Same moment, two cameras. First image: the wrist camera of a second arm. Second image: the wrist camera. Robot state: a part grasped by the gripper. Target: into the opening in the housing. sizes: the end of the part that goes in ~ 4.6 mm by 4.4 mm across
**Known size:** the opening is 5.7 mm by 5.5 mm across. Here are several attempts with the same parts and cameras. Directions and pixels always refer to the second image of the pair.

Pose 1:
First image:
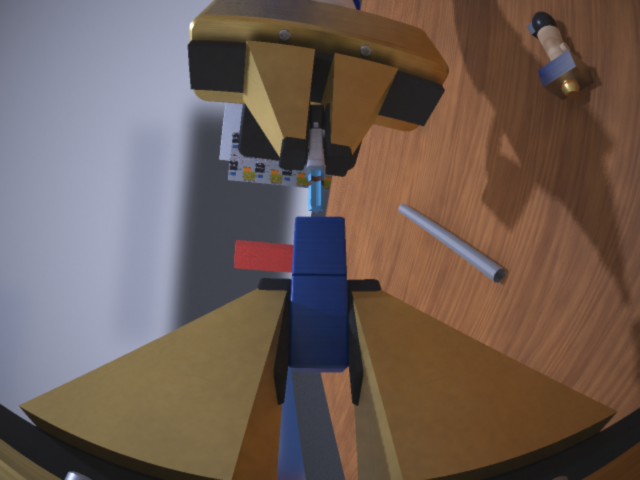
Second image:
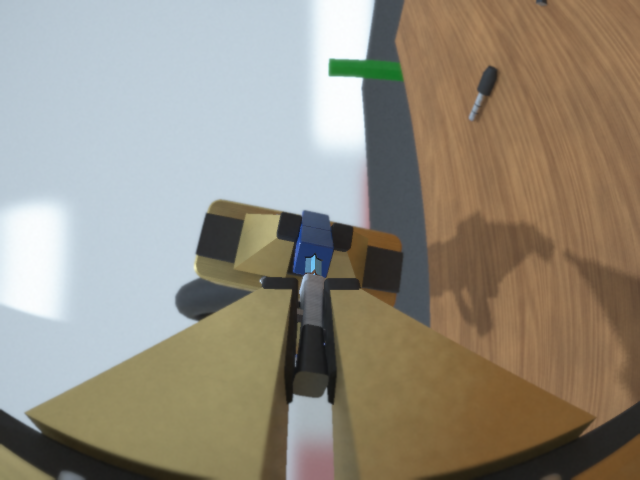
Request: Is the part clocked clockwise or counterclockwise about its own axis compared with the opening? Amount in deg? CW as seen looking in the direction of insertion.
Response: 1 degree clockwise
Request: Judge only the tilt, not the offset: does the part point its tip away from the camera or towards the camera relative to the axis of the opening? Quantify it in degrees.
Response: 0 degrees

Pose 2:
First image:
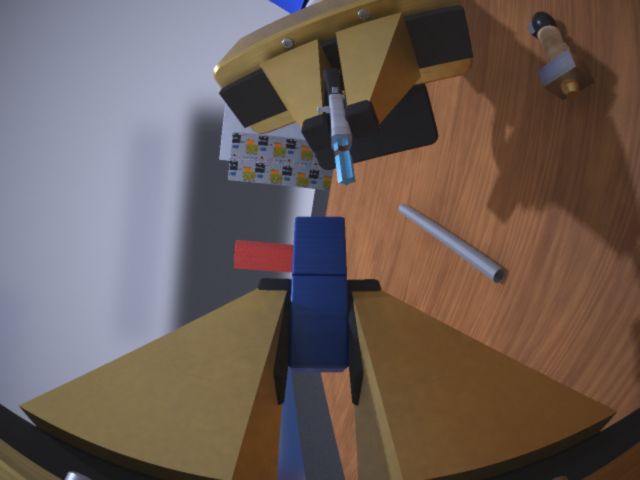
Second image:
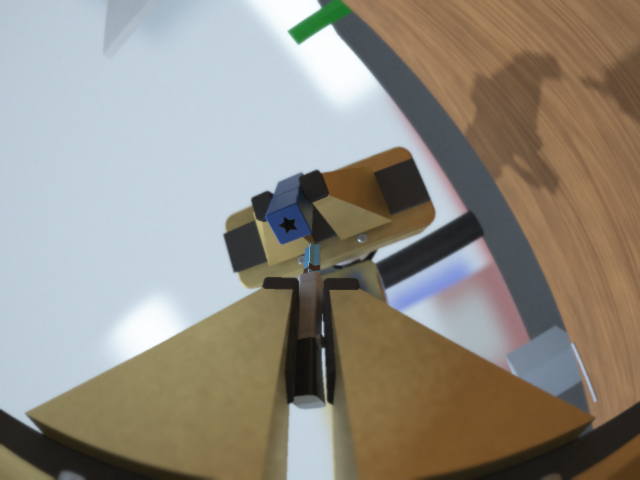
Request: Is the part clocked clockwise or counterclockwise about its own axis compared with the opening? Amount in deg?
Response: 2 degrees clockwise
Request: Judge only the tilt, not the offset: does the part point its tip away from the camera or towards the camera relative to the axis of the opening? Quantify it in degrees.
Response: 8 degrees towards

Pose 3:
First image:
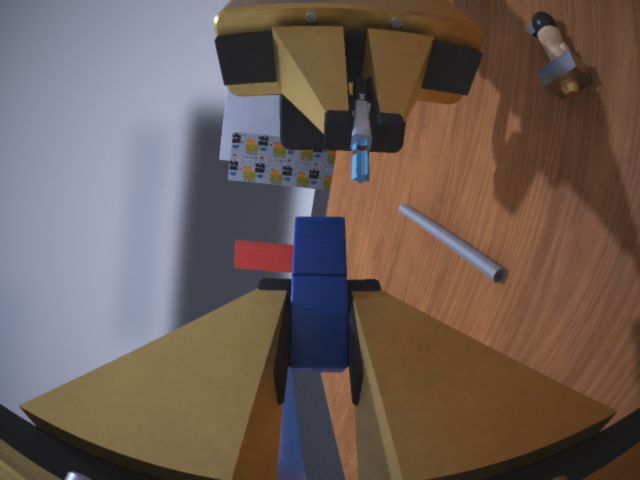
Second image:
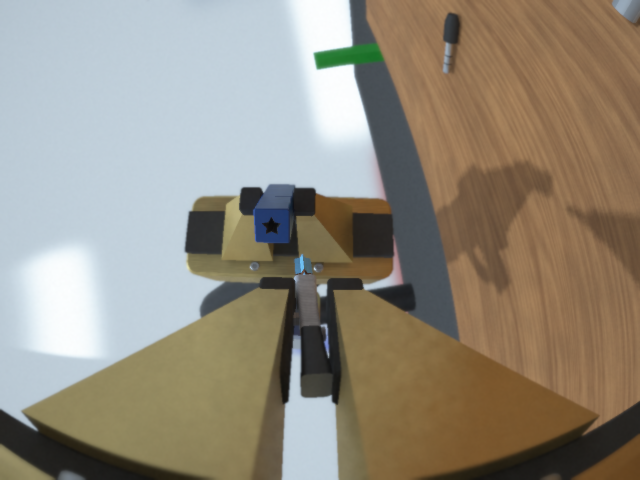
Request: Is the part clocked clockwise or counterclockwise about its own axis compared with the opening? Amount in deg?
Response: 0 degrees

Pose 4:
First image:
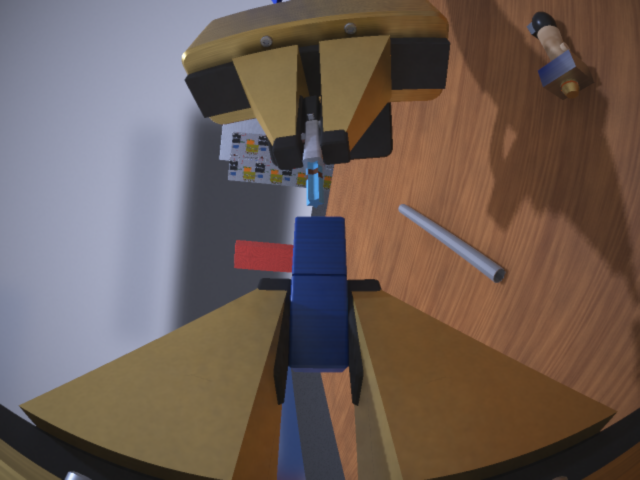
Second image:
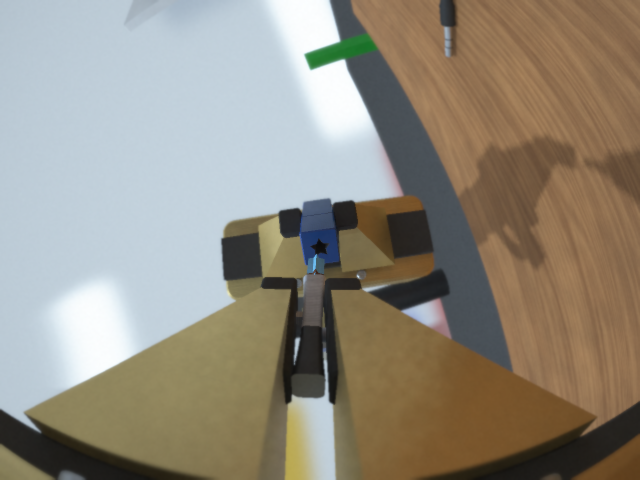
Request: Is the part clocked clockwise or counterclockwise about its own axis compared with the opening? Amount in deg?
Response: 10 degrees clockwise
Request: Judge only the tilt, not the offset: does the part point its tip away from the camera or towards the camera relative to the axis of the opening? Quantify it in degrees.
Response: 0 degrees

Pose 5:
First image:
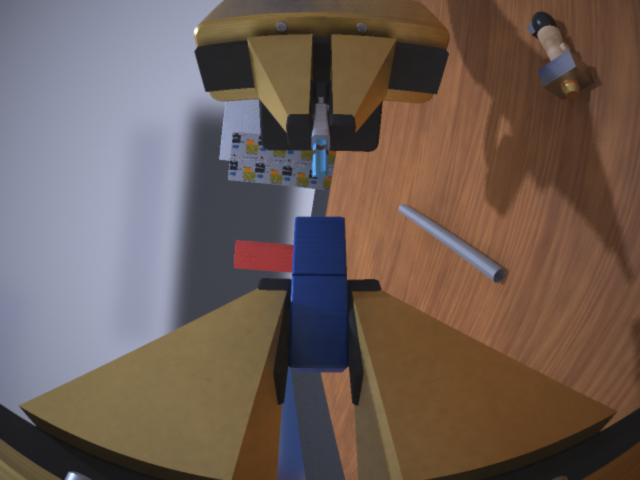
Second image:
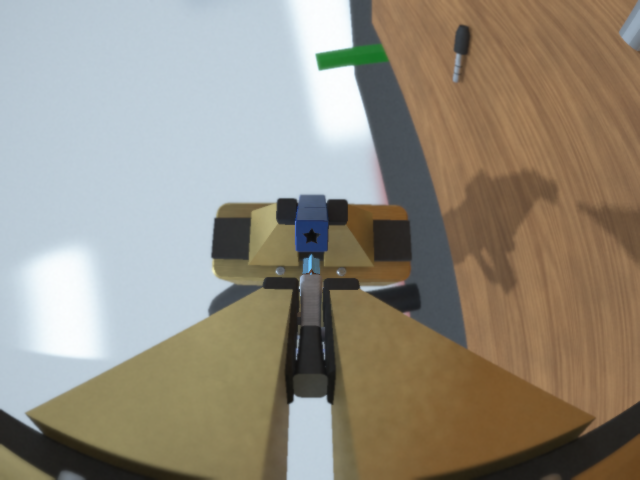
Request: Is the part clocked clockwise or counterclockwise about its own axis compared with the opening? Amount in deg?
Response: 0 degrees
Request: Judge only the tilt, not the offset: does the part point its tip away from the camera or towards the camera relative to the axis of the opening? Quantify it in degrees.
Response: 0 degrees

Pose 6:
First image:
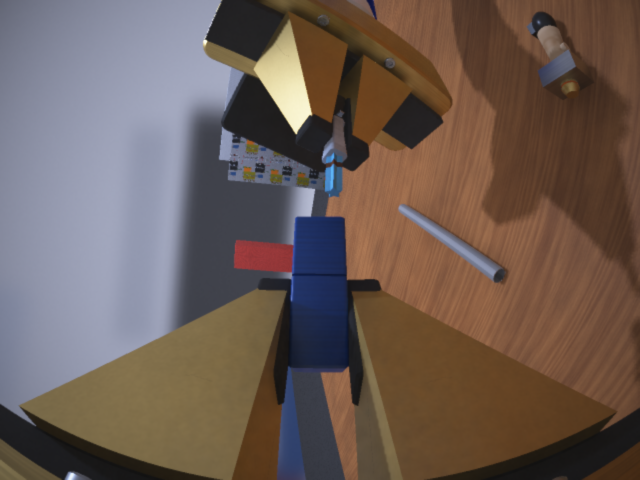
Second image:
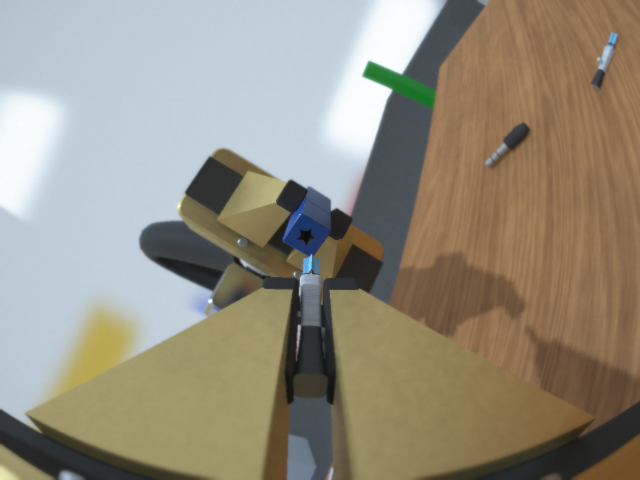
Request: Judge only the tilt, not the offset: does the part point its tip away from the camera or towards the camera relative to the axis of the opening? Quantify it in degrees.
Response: 1 degree away
